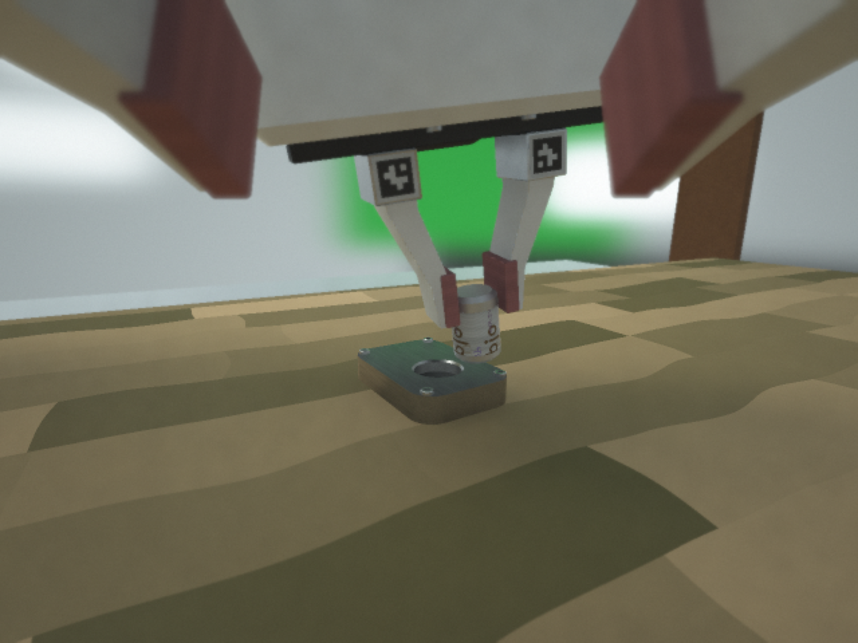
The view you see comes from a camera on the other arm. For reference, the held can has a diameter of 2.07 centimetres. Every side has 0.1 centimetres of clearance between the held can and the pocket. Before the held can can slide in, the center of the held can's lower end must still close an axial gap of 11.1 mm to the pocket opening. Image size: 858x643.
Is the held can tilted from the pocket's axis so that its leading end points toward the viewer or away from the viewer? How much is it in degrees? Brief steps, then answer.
If it were straight, the held can would be seen about 71° from end-on
It's seen about 63° from end-on
Its upper end leans 71 - 63 = 8° toward the viewer, so its leading end points away from the viewer
Answer: away, 8 degrees
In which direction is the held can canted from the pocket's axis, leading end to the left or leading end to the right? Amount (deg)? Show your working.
Leading end at (477, 354)
30 mm back along its center line: (472, 291)
If it were straight, that would be at (479, 288)
The difference has a component of 7.6 px to the left
At about 2.36 px/mm, that's 7.6 / 2.36 = 3.2 mm
Its upper end leans asin(3.2 / 30) = 6° that way, so its leading end points to the right
Answer: right, 6 degrees
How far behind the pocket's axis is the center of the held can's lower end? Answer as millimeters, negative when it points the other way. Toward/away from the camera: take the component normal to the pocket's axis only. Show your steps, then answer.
Leading end at (477, 354), pocket at (437, 367)
Gap along the axis ≈ 11.1 mm
Pushed straight in, it lands at (477, 378)
Its miss has a component of 9.1 px toward the viewer
Scale that way ≈ 0.77 px/mm
Offset = 9.1 / 0.77 = 11.8 mm
Answer: -11.8
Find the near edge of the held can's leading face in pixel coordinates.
(478, 363)
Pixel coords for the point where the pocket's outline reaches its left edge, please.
(414, 367)
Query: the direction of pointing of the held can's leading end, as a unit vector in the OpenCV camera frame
[0.11, 0.92, 0.38]
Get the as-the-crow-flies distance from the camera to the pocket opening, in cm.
22.3 cm
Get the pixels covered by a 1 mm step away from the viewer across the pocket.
0.7
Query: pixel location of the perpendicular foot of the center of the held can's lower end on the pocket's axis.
(438, 345)
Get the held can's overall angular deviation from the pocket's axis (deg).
11 degrees
